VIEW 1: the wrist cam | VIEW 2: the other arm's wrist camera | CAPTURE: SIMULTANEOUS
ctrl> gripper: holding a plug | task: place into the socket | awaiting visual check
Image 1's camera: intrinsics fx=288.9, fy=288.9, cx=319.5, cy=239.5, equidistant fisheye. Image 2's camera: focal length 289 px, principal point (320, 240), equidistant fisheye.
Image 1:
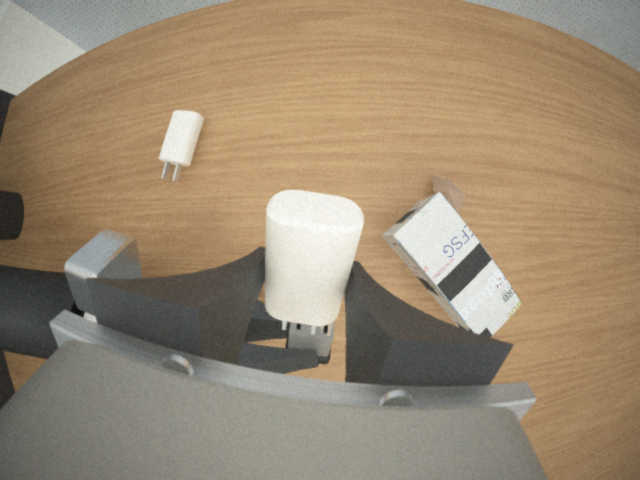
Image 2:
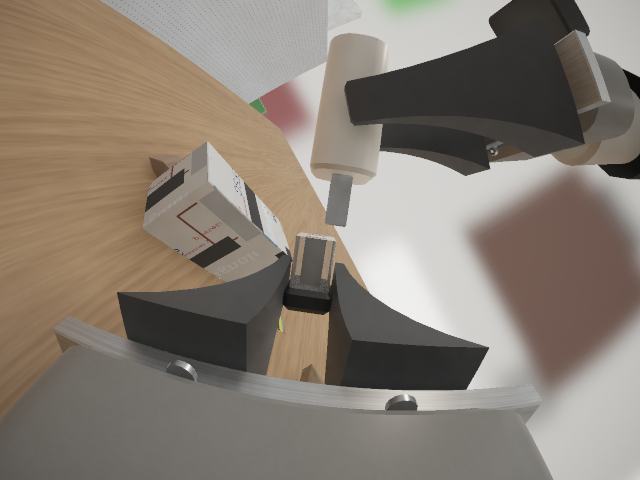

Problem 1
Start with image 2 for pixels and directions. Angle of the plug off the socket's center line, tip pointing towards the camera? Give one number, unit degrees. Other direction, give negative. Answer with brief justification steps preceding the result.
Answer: If it were straight, the plug would be seen about 89° from end-on
It's seen about 89° from end-on
Its rear end leans 89 - 89 = 0°
=> 0
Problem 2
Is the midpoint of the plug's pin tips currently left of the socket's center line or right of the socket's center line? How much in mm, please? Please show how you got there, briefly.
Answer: Tip at (334, 225), socket at (316, 236)
Gap along the axis ≈ 4.8 mm
Pushed straight in, it lands at (332, 239)
Its miss has a component of 15.8 px right
Scale that way ≈ 3.02 px/mm
Offset = 15.8 / 3.02 = 5.2 mm
=> right, 5.2 mm
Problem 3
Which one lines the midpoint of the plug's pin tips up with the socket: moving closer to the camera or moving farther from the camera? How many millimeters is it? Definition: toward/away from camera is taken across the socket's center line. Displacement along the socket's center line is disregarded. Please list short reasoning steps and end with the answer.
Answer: Image 2: tip at (334, 225), socket at (316, 236)
Image 1: tip at (299, 326), socket at (312, 325)
Let g be the gap along the axis, d the offset away from image 2's camera, and s the offset to the right in image 2
s ≈ 5.2 mm
In image 2 it looks 4.4 mm out along the axis: 1.0 g + 0.06 d = 4.4
In image 1 it looks -5.8 mm across the axis (right is positive): 1.0 d + 0.05 s = -5.8
Solving: g = 4.8 mm, d = -6.1 mm
=> farther, 6.1 mm
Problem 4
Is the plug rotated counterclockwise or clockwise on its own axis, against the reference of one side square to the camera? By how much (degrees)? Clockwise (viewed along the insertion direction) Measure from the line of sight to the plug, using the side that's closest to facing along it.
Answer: counterclockwise, 3°
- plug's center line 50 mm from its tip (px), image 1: (311, 237)
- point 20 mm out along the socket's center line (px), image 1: (318, 298)
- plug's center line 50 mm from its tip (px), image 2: (354, 82)
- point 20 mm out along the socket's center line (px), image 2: (325, 178)
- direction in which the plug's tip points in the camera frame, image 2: [-0.14, 0.99, 0.07]
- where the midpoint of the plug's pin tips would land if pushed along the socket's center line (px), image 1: (298, 332)
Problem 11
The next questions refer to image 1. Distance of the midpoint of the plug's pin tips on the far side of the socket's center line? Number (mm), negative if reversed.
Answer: -5.3
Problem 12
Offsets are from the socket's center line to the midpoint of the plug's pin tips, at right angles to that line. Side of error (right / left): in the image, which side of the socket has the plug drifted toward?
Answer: Left
